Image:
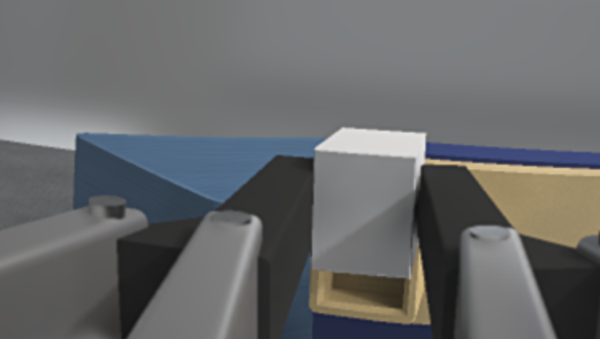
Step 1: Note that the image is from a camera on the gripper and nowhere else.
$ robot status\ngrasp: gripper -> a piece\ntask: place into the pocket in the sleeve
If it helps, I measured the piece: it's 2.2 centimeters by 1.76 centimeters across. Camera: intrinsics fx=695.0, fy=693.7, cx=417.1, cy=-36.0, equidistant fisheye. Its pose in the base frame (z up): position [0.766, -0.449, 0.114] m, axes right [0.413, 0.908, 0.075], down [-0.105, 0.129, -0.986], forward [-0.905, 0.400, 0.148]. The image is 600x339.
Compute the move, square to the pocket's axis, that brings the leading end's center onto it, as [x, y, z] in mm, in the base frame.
[-1.9, -3.3, -20.7]
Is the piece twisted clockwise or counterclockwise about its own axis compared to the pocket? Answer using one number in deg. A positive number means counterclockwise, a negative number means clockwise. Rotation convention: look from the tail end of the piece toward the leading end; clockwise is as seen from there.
1.1
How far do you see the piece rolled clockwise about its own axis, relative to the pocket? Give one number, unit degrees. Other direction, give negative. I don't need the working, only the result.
-1.1
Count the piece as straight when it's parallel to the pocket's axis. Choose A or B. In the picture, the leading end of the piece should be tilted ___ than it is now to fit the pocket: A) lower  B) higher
A
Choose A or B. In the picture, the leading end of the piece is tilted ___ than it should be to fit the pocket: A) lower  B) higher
B
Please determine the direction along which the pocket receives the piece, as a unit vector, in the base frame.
[-0.87, 0.50, 0.00]
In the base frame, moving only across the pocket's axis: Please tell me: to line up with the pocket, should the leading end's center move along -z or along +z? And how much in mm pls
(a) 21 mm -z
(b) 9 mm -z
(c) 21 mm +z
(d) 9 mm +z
a
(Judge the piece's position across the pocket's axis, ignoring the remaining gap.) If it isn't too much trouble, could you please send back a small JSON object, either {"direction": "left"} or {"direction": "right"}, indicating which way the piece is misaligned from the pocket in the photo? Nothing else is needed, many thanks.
{"direction": "right"}
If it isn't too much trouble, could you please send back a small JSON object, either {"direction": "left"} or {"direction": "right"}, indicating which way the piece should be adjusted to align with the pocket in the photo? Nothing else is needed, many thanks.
{"direction": "left"}
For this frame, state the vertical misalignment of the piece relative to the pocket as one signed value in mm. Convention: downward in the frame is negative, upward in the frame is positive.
+20 mm
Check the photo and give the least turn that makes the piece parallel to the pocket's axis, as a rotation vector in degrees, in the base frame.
[-1, -2, -2]
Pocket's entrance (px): (364, 260)
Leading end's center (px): (381, 181)
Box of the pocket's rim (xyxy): [322, 207, 409, 311]
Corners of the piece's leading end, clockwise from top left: (342, 127), (425, 133), (420, 233), (338, 227)
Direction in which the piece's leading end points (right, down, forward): [0.06, 0.11, 0.99]
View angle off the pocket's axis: 18.2°
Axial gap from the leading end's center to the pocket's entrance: 9 mm
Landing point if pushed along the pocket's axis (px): (387, 175)
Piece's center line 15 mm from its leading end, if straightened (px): (370, 193)
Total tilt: 3.4°
